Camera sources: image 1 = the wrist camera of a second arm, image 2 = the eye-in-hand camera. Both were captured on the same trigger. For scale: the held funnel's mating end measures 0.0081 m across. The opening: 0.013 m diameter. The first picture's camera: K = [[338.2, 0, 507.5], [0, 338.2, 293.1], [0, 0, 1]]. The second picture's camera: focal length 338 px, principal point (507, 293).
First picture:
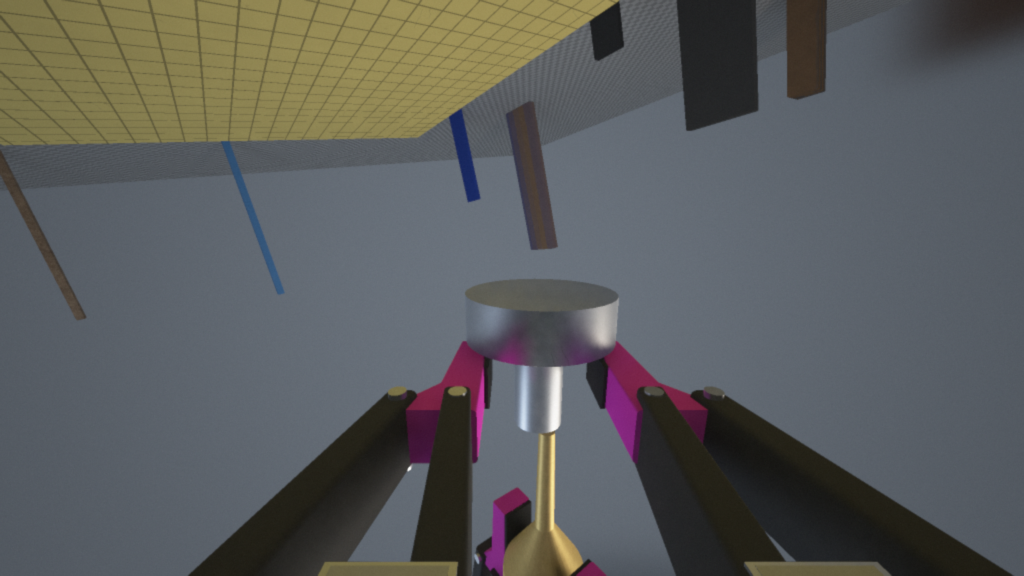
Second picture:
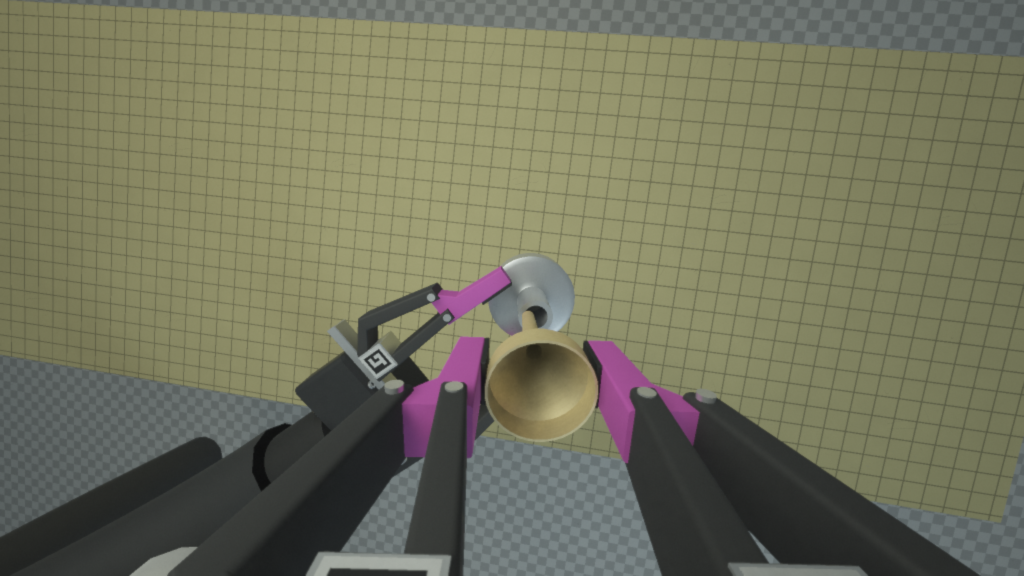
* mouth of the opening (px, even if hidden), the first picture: (537, 419)
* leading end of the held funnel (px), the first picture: (546, 431)
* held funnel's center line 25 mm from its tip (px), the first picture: (545, 484)
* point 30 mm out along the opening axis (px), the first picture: (536, 483)
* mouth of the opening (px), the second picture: (535, 317)
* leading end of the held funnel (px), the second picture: (527, 316)
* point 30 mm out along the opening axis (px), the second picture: (540, 338)
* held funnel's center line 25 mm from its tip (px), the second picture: (530, 334)
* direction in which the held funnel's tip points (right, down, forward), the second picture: [0.00, -0.25, 0.97]
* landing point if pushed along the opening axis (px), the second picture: (527, 314)
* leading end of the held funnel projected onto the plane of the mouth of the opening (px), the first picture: (547, 423)

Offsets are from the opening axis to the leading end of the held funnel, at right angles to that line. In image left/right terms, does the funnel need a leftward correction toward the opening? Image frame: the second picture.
No

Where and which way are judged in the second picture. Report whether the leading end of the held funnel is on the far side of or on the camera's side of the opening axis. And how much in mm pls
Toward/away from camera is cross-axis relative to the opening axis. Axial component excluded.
2 mm to the camera's side

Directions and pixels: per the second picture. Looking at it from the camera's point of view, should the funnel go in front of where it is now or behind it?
behind

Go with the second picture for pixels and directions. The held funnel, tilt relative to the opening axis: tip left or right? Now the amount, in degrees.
0.0°
